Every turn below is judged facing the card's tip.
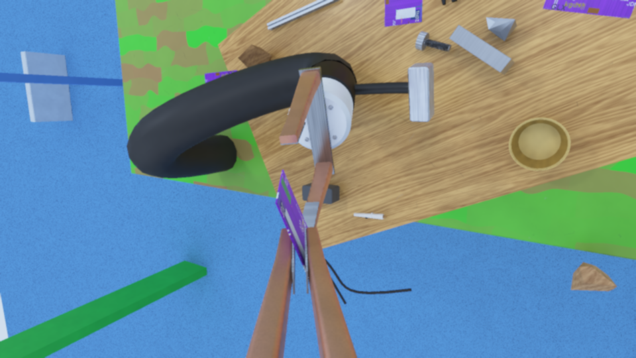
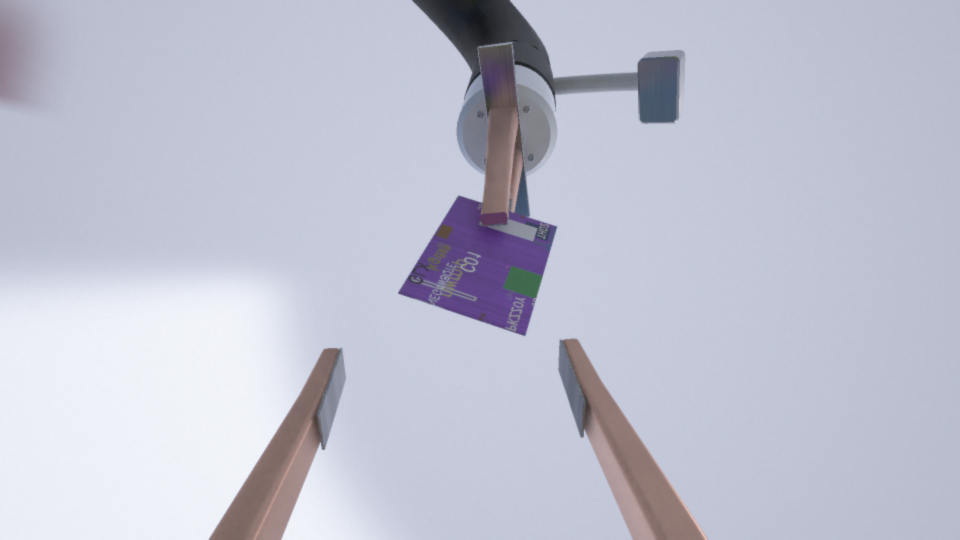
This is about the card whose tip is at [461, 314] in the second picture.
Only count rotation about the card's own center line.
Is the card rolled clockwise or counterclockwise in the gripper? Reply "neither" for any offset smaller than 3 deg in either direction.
Clockwise
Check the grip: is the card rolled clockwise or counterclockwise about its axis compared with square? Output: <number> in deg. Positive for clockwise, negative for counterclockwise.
20
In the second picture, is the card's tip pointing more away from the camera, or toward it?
Toward
